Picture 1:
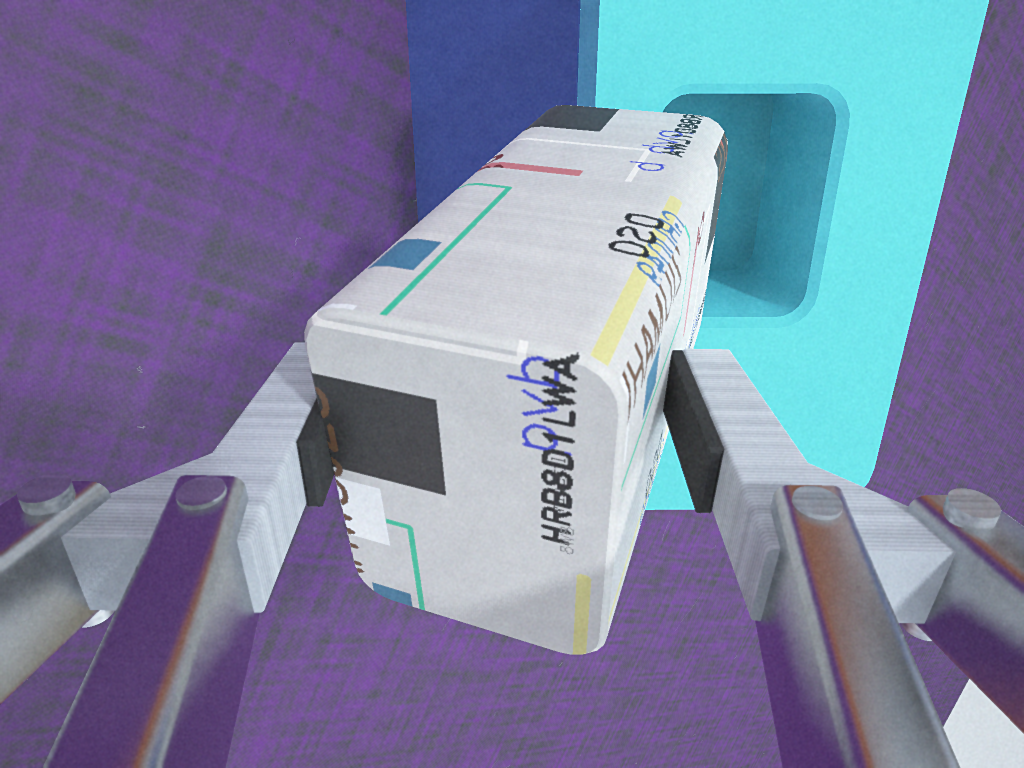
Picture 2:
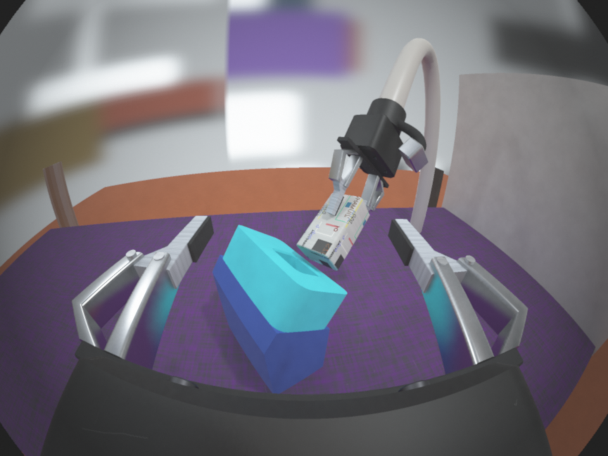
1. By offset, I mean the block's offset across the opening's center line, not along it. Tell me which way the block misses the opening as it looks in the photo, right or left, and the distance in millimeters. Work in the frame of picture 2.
Right, 16.7 millimeters

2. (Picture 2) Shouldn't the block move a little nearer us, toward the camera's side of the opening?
Yes

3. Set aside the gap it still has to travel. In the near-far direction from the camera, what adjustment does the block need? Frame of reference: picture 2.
Move it nearer the camera.

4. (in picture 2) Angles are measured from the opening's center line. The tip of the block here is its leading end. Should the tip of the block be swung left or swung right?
It should be swung right.

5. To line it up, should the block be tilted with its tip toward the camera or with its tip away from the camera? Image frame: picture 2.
Tilt it 23° with its tip away from the camera.

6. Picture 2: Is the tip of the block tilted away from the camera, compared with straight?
No
